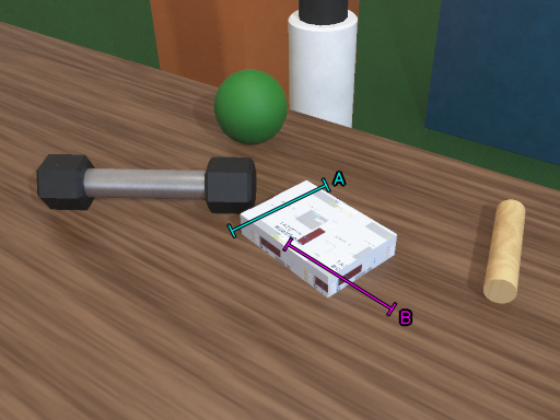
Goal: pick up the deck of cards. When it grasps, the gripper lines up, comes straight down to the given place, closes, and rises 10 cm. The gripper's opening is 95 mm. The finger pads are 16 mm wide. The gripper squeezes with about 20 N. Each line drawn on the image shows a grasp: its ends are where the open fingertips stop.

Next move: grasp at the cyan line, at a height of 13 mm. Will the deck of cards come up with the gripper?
Yes
